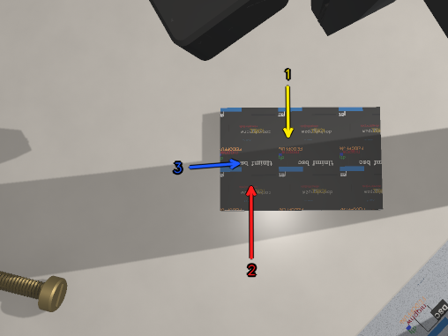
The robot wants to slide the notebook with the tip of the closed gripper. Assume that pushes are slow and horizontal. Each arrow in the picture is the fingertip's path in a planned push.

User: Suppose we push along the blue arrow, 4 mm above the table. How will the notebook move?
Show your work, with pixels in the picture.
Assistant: The push goes from (190, 167) to (238, 163).
In the picture, it goes mostly right.
The center of mass is at (300, 159).
The push's line passes through the center of mass.
Pushing right, through the center of mass, slides it with almost no turn.
Answer: It slides along with almost no turn.
